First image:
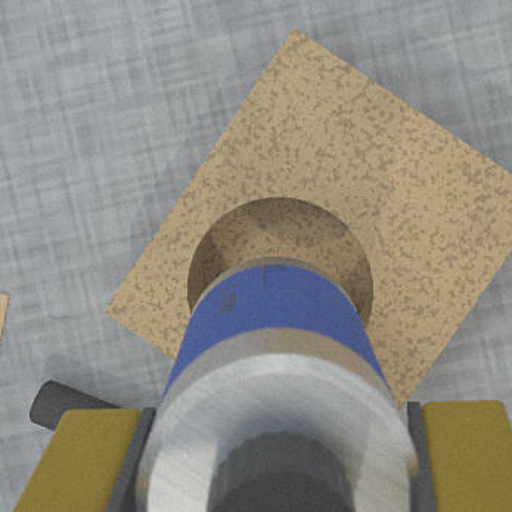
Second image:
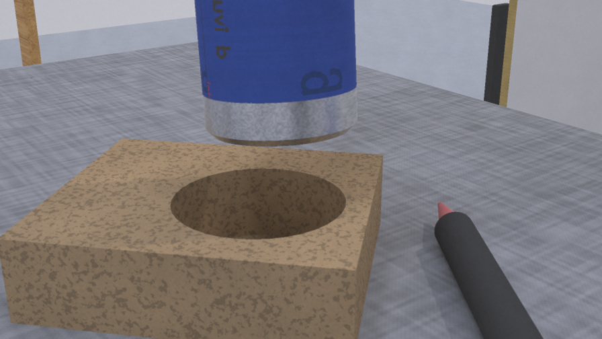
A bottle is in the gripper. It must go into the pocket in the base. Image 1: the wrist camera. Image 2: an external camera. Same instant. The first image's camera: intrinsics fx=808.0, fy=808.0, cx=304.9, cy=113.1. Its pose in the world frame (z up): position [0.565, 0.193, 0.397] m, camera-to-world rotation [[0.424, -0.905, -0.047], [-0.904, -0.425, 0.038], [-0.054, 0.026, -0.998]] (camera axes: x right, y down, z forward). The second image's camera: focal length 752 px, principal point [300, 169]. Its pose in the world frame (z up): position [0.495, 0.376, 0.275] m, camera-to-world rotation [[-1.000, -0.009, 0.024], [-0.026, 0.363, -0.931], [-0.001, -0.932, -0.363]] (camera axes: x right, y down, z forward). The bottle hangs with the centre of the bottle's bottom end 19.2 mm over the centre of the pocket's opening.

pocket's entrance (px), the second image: [258, 200]
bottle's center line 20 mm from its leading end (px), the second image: [277, 54]
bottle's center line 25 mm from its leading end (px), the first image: [275, 379]
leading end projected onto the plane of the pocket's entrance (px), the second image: [282, 195]

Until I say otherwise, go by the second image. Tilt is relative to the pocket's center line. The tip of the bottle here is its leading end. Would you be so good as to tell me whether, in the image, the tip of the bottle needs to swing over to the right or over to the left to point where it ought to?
It needs to swing 2° over to the left.
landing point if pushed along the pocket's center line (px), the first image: [281, 318]
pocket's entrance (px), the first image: [279, 290]
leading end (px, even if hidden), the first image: [274, 341]

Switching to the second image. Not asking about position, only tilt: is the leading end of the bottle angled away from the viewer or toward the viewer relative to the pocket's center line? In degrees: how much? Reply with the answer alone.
toward, 5 degrees
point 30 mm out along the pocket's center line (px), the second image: [256, 93]

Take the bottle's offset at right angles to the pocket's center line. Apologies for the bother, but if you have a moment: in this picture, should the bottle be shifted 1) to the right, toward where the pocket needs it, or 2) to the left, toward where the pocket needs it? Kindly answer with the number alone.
2

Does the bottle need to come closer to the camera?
Yes.
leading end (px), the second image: [281, 129]

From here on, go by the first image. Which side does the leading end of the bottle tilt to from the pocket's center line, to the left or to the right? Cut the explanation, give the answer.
left

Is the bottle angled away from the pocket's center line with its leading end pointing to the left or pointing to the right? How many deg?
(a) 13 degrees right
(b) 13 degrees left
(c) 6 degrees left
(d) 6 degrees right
c
